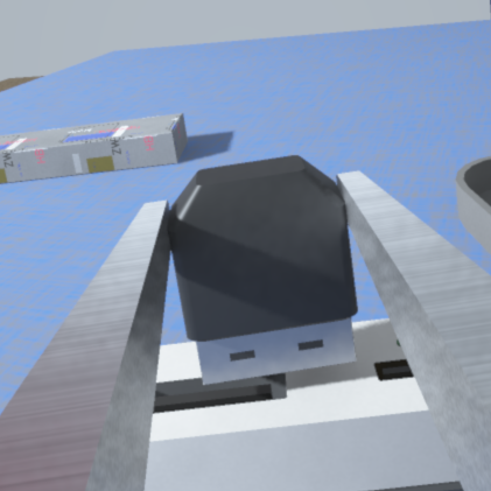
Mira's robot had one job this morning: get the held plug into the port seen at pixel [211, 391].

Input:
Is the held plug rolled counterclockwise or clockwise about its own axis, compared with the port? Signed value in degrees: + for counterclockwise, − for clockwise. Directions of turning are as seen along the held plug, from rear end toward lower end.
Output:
3

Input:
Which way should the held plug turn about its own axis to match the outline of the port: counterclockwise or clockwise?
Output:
clockwise
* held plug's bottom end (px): x=278, y=359
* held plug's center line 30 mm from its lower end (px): x=253, y=198
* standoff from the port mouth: 4.3 mm
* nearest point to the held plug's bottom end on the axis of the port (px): x=207, y=369
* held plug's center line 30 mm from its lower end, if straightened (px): x=253, y=198
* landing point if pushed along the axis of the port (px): x=281, y=381
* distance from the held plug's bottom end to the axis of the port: 12.4 mm
